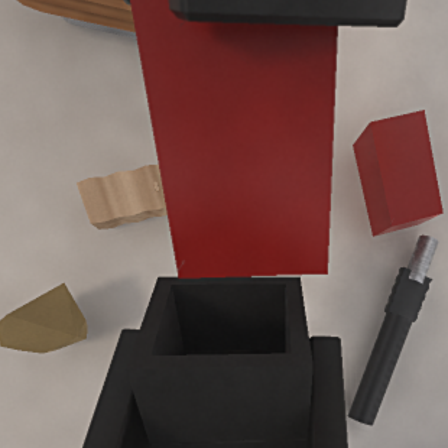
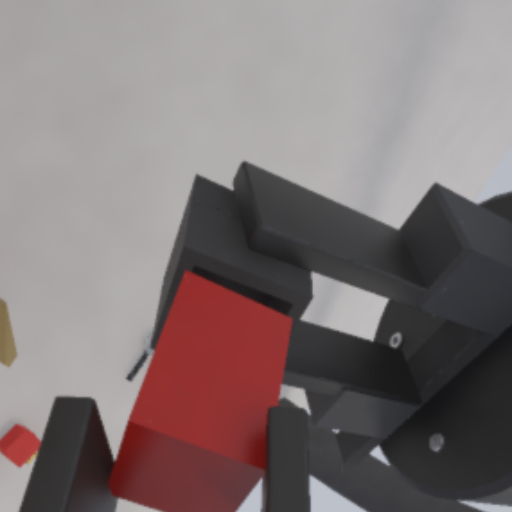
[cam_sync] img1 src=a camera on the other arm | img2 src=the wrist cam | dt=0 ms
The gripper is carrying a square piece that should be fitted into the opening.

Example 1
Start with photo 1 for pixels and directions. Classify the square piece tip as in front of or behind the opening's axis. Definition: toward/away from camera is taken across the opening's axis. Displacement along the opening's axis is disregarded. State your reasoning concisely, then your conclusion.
Photo 1: tip at [254, 251], opening at [226, 315]
Photo 2: tip at [222, 336], opening at [227, 324]
Let g be the gap along the axis, d the offset away from photo 1's camera, and s the offset to the right in photo 1
s ≈ 4.6 mm
In photo 1 it looks 8.4 mm out along the axis: 0.84 g + 0.54 d - 0.02 s = 8.4
In photo 2 it looks -0.7 mm across the axis (right is positive): -0.98 d + 0.21 s = -0.7
Solving: g = 9.0 mm, d = 1.7 mm
Answer: behind

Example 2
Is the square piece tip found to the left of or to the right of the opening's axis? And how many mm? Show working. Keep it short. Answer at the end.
Tip at [254, 251], opening at [226, 315]
Gap along the axis ≈ 9.0 mm
Pushed straight in, it lands at [256, 307]
Its miss has a component of 30.9 px to the right
Scale that way ≈ 6.66 px/mm
Offset = 30.9 / 6.66 = 4.6 mm
Answer: right, 4.6 mm

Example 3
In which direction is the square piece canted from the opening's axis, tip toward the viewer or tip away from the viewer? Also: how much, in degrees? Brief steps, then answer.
If it were straight, the square piece would be seen about 65° from end-on
It's seen about 72° from end-on
Its back end leans 72 - 65 = 7° away from the viewer, so its tip points toward the viewer
Answer: toward, 7°

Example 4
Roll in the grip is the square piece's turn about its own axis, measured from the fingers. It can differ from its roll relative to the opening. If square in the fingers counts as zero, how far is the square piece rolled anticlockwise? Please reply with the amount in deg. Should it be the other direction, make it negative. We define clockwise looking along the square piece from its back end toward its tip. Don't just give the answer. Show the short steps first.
Across its tip, its midline runs from [187, 253] to [319, 250]
Square in the fingers, that would run from [189, 261] to [312, 243]
So it's rolled about 20° clockwise
Answer: -20
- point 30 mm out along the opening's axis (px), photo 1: [200, 63]
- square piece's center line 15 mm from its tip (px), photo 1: [246, 125]
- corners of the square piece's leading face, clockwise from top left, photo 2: [185, 270], [292, 318], [251, 389], [158, 351]
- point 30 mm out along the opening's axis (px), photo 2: [216, 451]
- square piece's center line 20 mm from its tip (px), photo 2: [197, 422]
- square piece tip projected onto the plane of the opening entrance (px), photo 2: [225, 302]
